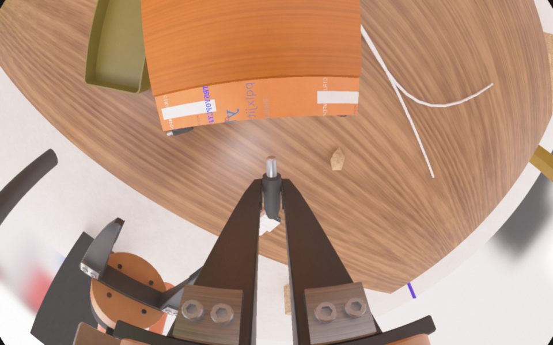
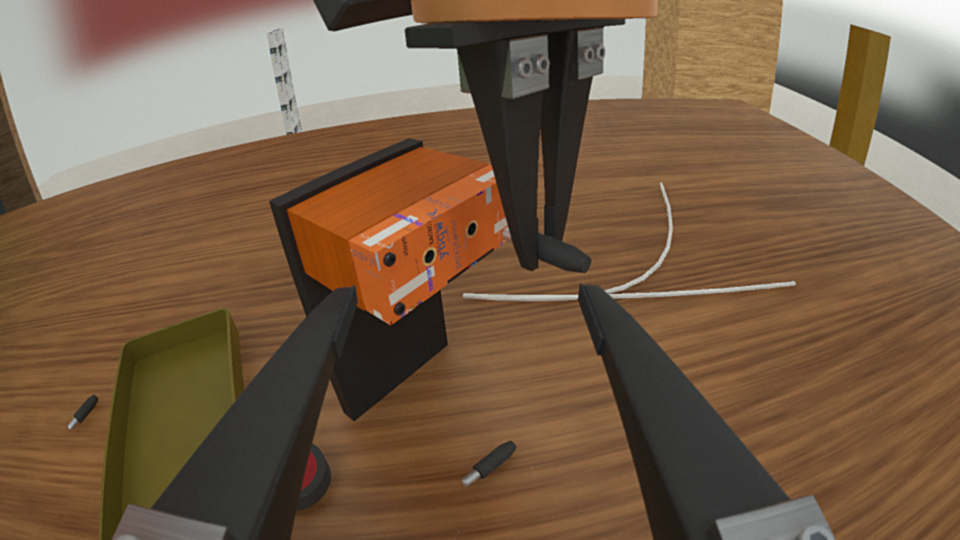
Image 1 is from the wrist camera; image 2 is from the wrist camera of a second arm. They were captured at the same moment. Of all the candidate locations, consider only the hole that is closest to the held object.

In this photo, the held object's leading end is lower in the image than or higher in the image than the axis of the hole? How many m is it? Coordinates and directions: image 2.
Higher, 0.0033 m
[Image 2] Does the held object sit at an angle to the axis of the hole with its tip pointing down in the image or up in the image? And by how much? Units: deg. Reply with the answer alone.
Up, 1°
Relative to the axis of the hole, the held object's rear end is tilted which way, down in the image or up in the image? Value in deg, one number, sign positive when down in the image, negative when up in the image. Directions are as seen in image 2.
1
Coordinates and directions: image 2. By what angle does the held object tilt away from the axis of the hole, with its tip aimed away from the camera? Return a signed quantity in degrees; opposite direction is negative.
4
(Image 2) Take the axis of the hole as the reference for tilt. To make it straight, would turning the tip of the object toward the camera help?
Yes
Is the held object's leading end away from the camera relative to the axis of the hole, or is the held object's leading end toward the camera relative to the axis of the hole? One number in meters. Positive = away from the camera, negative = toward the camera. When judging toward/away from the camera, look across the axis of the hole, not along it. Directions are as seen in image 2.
-0.0084
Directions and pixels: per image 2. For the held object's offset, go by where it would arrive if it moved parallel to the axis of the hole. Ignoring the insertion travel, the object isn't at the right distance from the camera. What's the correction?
Move it farther from the camera.
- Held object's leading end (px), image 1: (271, 157)
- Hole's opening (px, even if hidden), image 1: (277, 108)
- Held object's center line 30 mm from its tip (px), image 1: (272, 204)
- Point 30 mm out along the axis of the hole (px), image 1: (281, 162)
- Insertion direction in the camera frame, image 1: [-0.06, -0.85, -0.53]
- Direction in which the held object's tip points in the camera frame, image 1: [0.00, -0.86, -0.51]
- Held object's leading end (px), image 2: (505, 233)
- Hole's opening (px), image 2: (471, 229)
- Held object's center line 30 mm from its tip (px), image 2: (566, 256)
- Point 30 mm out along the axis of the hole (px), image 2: (527, 249)
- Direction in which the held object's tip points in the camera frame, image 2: [-0.72, -0.34, 0.60]
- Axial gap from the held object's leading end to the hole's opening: 0.0224 m
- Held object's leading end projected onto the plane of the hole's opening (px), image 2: (463, 218)
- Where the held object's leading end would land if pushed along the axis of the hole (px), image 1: (268, 113)
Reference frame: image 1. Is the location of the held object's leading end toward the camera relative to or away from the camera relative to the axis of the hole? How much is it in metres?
Toward, 0.0077 m
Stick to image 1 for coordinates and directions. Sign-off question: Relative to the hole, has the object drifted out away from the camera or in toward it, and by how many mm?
In toward the camera, 7.7 mm
